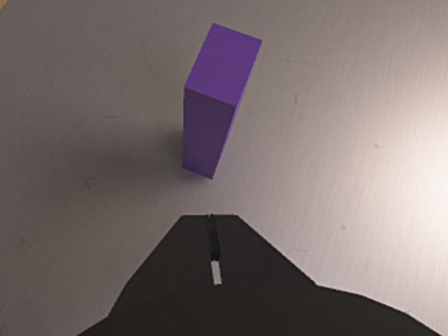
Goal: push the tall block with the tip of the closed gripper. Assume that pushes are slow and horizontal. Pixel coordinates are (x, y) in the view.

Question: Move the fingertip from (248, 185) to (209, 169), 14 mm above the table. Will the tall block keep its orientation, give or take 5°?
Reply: No.
